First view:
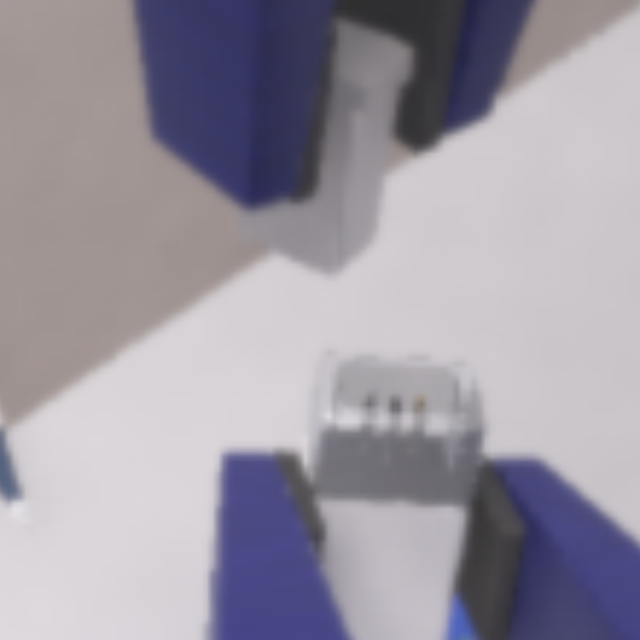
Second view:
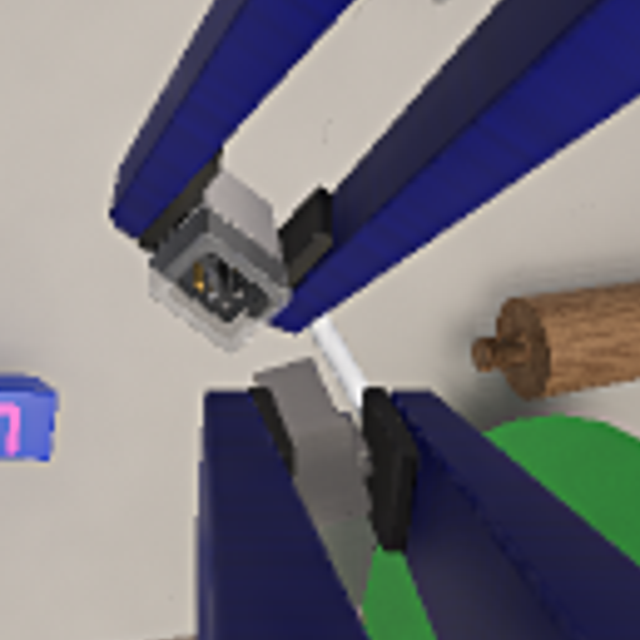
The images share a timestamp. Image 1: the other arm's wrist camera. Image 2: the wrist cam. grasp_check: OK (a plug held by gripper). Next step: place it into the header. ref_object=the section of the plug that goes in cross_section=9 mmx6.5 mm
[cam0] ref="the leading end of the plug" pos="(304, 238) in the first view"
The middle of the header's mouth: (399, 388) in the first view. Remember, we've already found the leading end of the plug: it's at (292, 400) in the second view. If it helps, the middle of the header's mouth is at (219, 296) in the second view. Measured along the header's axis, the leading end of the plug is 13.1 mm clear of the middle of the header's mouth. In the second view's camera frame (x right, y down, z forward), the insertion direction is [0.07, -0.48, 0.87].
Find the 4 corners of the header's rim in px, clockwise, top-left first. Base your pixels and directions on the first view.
(336, 360), (456, 367), (465, 416), (341, 408)
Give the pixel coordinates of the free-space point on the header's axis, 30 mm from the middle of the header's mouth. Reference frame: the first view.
(456, 35)
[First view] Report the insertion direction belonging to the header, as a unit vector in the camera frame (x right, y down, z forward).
[0.00, 0.82, 0.57]
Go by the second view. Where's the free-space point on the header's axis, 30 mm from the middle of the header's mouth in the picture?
(238, 442)
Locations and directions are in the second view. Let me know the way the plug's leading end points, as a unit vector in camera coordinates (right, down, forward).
[-0.01, -0.40, 0.92]
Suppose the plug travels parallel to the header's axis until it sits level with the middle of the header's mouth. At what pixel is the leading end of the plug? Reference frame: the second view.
(280, 339)
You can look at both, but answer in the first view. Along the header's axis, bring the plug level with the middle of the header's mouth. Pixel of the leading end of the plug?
(287, 383)
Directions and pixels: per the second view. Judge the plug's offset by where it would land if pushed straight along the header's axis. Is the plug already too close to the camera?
No
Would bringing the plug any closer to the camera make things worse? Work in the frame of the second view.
No
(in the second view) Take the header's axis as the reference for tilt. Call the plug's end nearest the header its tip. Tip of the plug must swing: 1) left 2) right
2
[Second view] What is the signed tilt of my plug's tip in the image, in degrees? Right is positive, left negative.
-6°
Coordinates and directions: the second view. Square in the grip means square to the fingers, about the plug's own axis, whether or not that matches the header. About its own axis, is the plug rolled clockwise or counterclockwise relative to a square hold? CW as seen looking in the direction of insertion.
counterclockwise
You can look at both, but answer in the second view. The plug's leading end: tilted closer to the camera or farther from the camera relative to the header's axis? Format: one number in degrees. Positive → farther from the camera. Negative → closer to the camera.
4
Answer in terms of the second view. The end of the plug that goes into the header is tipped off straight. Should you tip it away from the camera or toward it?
toward
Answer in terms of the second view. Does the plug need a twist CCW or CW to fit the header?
It needs a 33° twist CCW.
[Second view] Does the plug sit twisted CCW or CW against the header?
It sits twisted 33° CW.
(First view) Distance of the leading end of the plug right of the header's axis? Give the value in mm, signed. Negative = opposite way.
-8.8
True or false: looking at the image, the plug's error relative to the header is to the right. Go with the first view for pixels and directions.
False
